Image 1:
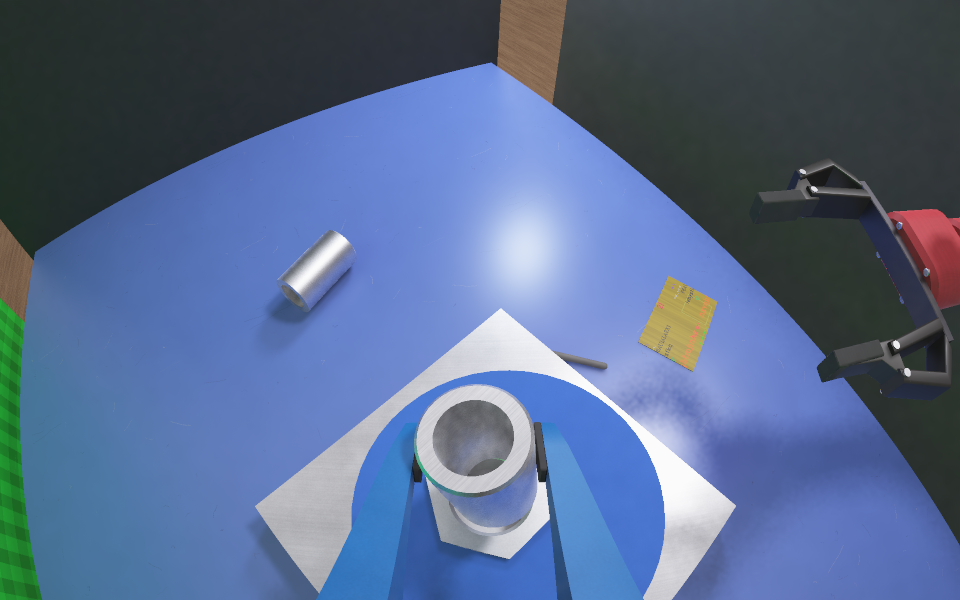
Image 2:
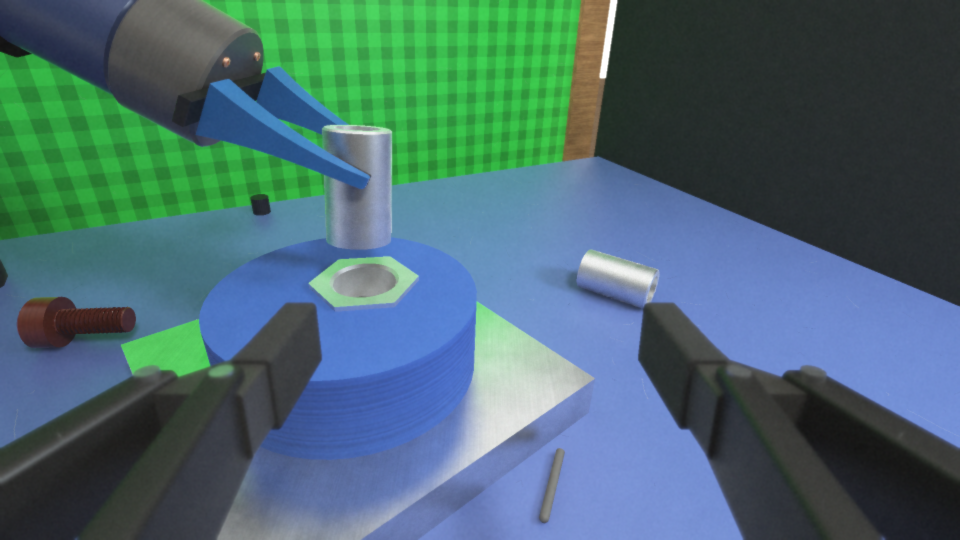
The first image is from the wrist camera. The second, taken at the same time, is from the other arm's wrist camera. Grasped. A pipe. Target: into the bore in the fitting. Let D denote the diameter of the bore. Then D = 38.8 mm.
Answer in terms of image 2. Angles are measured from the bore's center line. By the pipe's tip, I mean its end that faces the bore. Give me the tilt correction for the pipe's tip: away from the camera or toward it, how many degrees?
Away from the camera, 8°
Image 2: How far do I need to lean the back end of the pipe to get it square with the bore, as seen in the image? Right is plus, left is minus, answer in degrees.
-4°
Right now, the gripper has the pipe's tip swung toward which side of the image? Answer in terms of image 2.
Left
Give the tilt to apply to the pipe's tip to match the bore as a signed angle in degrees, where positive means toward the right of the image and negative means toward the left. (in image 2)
+4°
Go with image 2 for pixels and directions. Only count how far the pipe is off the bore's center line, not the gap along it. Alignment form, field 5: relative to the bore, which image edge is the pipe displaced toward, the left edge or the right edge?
Left edge
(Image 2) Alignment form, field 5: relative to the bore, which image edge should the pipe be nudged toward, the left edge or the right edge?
Right edge
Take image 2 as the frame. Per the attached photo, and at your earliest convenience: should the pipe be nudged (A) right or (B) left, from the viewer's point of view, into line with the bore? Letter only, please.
A
